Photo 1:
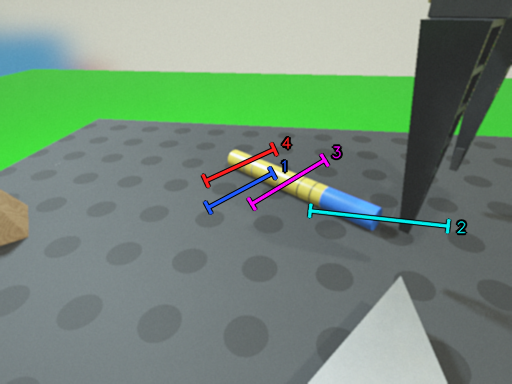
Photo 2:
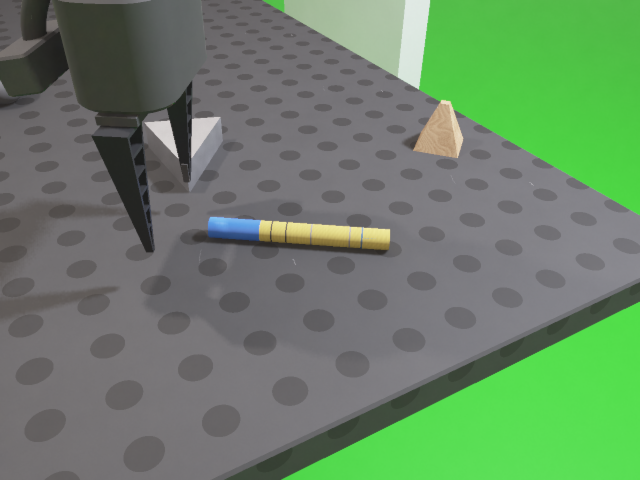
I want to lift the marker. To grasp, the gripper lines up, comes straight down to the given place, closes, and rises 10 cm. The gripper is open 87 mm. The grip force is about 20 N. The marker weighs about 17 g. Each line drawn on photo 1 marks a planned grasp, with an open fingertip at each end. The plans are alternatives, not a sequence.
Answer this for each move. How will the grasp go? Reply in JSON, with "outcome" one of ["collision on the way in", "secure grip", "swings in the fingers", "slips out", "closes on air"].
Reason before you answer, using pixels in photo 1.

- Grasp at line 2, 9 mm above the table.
Open fingertips: (310, 210) and (448, 226)
Way in: clear.
The fingers overlap it by 7 mm from their tips.
They meet a corner or a slope.
That's too steep for friction to hold.
Answer: {"outcome": "slips out"}

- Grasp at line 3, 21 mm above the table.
Open fingertips: (251, 203) and (324, 160)
Way in: clear.
Between the pads: nothing. They close 5 mm short of it.
Answer: {"outcome": "closes on air"}
